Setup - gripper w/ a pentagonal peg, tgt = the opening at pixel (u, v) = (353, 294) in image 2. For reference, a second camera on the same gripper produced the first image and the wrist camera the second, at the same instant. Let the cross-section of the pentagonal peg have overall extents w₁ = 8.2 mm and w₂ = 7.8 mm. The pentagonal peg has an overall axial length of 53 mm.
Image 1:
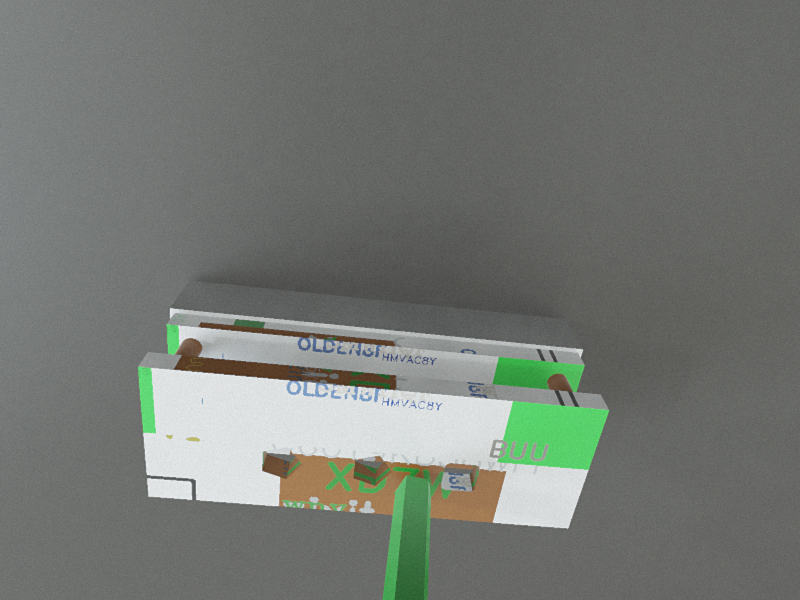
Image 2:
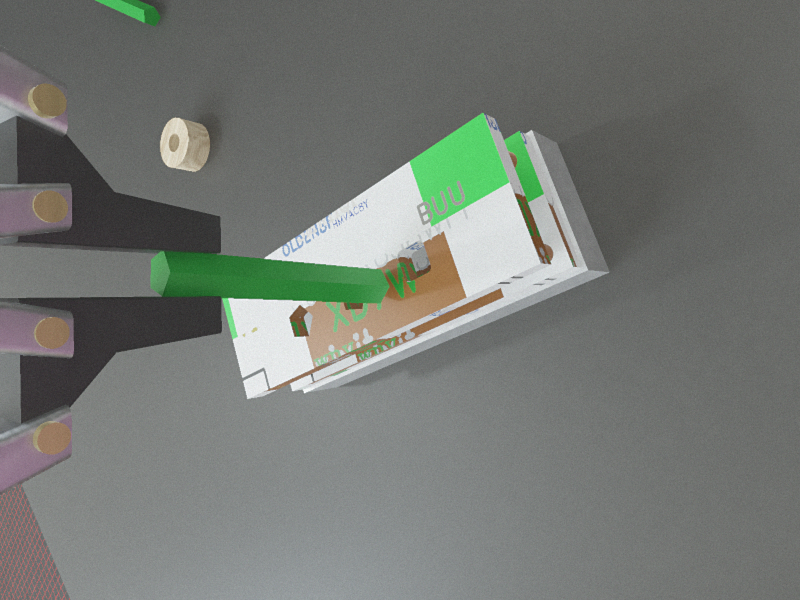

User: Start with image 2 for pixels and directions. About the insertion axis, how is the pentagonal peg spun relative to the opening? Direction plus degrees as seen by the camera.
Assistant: CW 21.7°
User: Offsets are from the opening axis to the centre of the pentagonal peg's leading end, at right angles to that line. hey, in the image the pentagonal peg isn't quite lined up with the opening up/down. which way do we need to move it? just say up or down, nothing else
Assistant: down
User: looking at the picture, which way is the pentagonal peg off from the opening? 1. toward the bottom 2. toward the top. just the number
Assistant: 2
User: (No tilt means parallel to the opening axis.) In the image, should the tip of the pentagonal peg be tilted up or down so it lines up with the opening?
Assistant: up
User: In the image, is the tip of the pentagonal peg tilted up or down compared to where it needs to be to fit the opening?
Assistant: down
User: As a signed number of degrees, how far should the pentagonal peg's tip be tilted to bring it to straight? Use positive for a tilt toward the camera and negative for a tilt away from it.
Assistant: -7.2°
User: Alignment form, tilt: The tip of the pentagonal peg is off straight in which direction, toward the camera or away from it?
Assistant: The tip is off straight by 7.2° toward the camera.
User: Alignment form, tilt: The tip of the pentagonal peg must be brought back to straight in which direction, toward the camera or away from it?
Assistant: The tip must be brought back 7.2° away from the camera.
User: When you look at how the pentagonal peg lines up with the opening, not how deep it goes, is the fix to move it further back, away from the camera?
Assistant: Yes
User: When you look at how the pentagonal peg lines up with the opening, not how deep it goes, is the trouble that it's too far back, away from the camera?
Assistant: No
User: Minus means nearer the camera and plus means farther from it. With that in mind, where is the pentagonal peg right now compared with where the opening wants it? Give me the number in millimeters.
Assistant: -10 mm
